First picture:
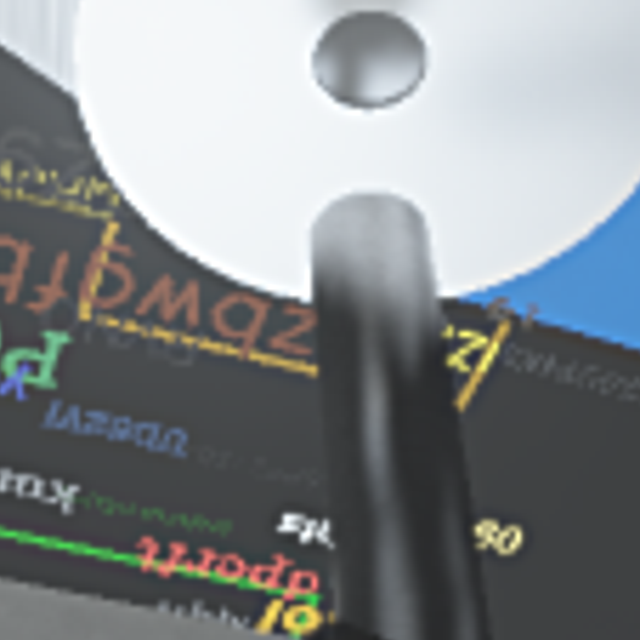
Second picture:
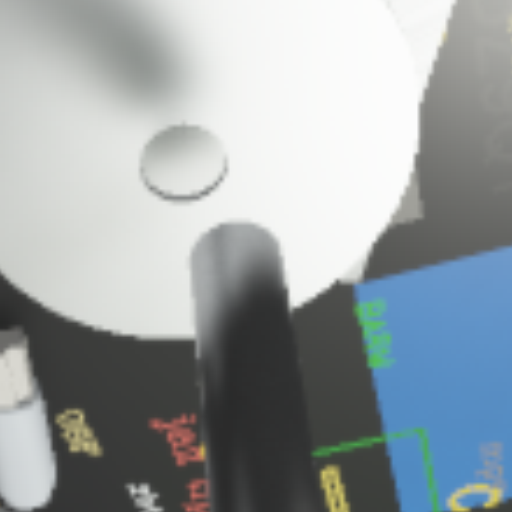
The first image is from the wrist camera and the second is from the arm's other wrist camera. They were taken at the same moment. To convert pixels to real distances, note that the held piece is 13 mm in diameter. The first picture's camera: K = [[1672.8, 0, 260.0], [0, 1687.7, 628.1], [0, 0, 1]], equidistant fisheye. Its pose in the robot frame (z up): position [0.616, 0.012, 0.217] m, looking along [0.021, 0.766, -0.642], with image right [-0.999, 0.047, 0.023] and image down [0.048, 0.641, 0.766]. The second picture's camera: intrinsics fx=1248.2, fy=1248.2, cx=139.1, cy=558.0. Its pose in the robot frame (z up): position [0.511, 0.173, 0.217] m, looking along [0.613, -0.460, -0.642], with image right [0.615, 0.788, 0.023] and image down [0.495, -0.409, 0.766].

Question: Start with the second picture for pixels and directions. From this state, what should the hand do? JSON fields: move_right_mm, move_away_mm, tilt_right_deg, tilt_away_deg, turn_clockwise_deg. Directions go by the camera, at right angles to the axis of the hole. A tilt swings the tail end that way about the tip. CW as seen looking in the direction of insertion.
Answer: {"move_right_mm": -6.2, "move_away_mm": 1.2, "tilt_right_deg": 0, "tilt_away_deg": 0, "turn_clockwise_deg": 0}
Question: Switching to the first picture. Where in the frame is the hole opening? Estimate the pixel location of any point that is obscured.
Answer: [370, 61]
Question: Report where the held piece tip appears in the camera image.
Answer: [369, 240]
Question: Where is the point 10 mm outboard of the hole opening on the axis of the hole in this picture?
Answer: [376, 106]
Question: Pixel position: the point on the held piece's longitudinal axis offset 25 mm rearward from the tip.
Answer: [387, 397]
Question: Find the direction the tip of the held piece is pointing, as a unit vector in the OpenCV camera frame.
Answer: [-0.02, -0.77, 0.64]
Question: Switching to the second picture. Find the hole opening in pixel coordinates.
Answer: [183, 164]
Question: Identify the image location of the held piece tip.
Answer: [235, 260]
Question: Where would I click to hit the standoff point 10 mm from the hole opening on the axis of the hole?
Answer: [186, 202]
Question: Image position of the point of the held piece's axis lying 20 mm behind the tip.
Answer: [246, 355]
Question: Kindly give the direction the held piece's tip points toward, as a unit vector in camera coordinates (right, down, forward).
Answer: [-0.02, -0.77, 0.64]
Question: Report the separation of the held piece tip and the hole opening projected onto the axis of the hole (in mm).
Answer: 27.0
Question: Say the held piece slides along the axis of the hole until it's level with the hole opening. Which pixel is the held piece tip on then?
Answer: [222, 152]
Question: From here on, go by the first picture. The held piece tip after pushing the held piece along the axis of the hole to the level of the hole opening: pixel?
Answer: [352, 104]
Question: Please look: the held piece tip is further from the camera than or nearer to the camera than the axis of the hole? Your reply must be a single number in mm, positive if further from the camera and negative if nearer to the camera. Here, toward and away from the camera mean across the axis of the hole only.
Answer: +5.7
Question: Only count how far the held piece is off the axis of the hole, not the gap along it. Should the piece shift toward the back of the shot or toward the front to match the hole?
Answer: Toward the front
